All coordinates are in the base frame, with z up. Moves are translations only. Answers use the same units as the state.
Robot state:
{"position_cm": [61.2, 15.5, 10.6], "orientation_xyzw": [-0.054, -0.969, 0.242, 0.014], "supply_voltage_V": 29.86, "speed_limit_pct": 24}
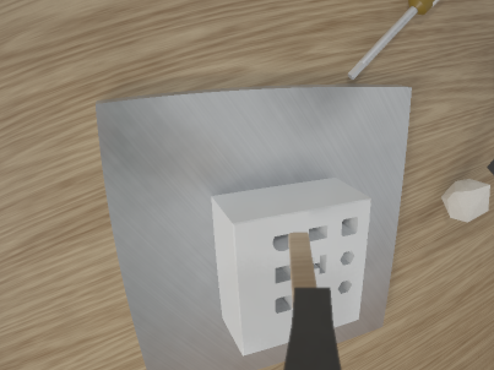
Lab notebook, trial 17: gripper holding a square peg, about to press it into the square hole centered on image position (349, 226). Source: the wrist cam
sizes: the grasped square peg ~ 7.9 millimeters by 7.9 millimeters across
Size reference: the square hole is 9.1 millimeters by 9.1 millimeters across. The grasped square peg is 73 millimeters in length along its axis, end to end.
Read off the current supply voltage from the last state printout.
29.86 V
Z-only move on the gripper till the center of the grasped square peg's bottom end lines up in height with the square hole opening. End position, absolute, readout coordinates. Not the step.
[61.2, 15.5, 9.1]
